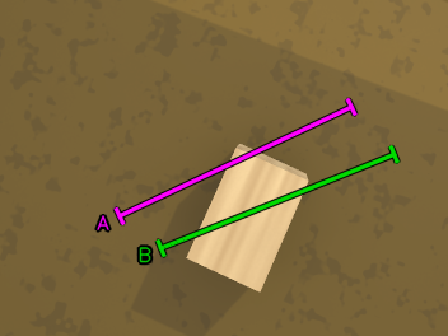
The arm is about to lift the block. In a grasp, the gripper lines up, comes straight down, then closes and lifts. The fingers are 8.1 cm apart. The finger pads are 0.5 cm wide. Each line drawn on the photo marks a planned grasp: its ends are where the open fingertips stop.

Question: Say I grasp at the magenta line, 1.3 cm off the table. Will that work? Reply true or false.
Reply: false
